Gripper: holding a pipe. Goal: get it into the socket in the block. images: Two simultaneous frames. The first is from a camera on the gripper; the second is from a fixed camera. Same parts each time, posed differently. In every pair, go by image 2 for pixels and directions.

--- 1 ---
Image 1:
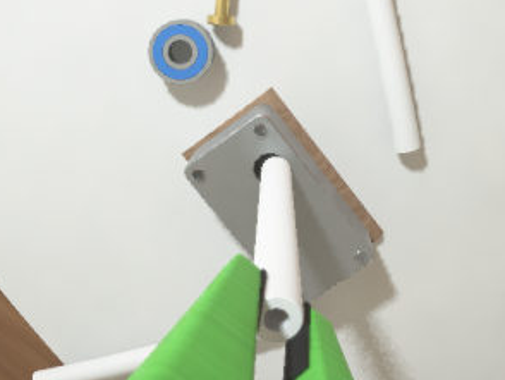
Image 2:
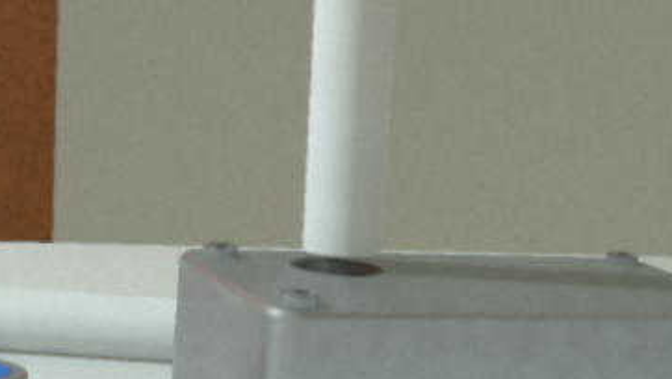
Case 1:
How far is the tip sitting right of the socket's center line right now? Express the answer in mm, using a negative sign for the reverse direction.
1
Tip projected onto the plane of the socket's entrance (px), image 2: (341, 264)

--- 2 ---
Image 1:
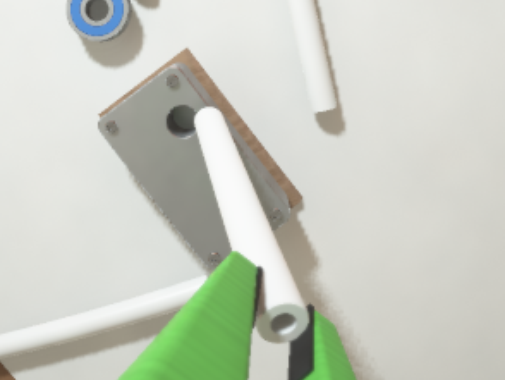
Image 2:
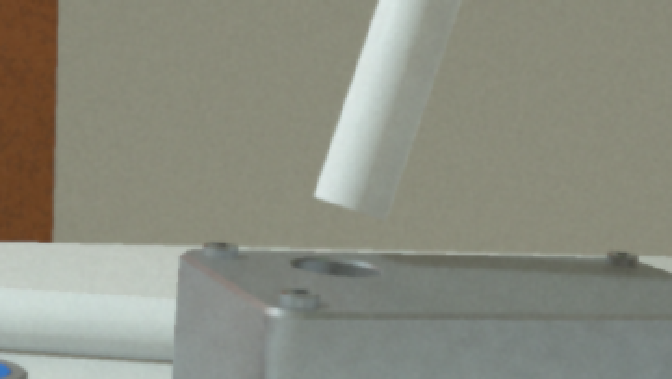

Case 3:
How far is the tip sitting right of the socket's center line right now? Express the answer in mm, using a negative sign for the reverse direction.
1
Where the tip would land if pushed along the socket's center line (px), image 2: (345, 254)

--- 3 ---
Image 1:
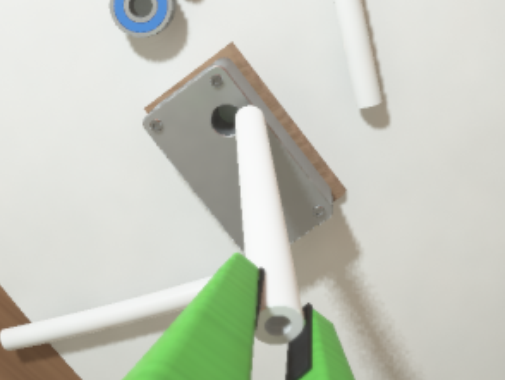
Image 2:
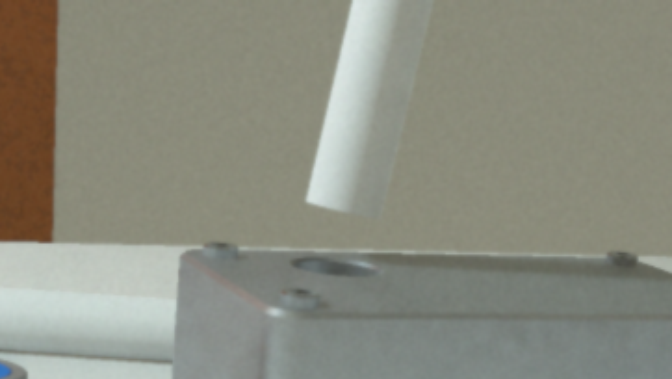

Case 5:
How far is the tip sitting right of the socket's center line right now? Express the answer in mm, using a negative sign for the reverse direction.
0
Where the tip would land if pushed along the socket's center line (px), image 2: (339, 255)

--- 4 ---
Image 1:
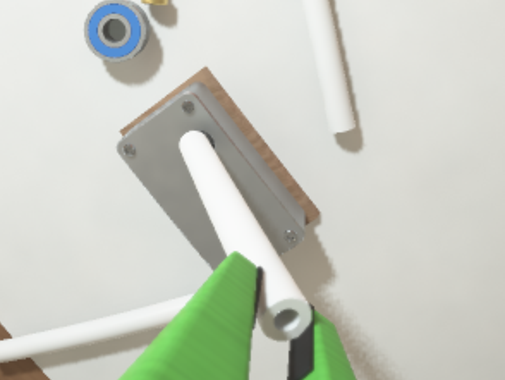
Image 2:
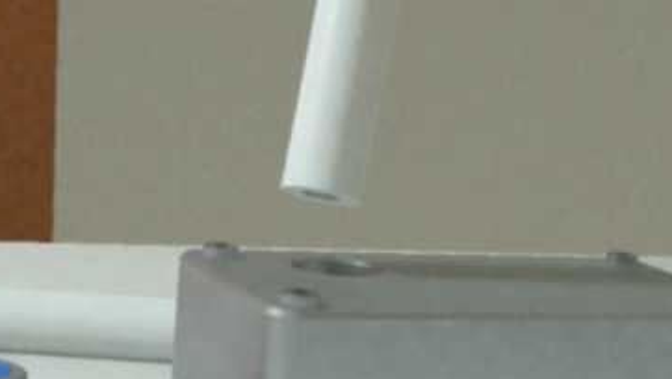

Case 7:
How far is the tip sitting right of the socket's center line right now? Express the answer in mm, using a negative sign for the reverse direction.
-3
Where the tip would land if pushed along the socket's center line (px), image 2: (314, 263)

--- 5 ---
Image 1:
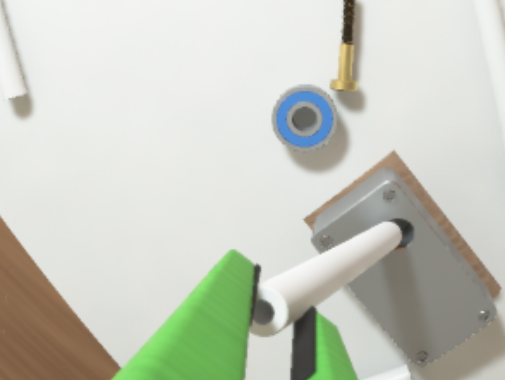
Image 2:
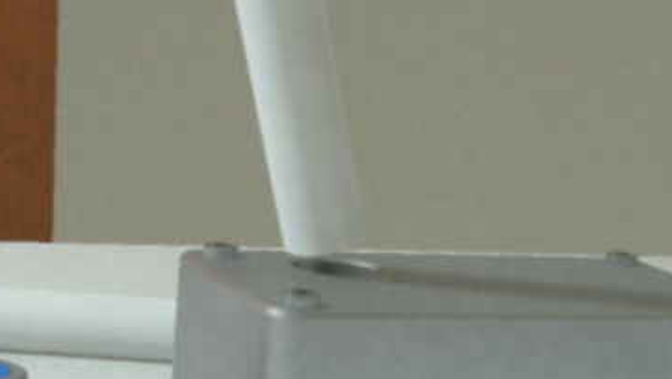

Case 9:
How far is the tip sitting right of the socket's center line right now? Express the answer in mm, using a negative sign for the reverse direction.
-2
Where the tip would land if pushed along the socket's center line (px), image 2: (321, 270)

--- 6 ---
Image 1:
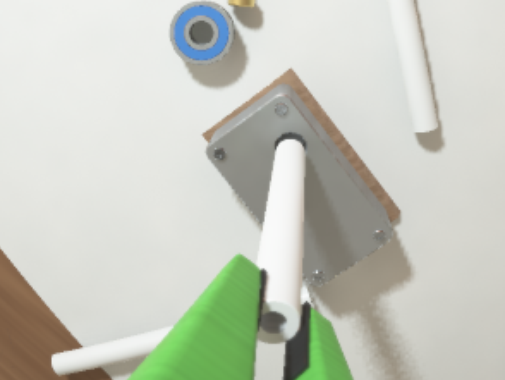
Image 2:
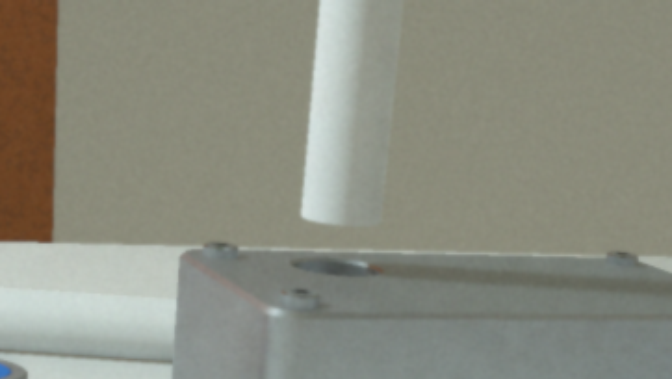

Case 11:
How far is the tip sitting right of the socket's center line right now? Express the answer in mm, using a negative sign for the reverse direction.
0
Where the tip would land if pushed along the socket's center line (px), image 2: (336, 266)
